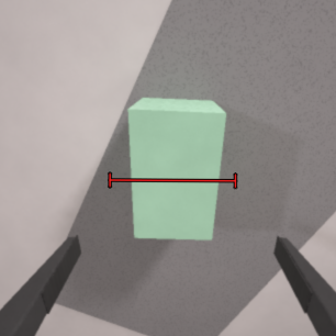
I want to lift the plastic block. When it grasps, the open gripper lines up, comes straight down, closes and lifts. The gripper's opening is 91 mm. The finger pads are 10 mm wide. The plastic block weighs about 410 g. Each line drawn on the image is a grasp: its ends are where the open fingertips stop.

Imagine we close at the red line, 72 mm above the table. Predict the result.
It's held firmly, and lifts cleanly.
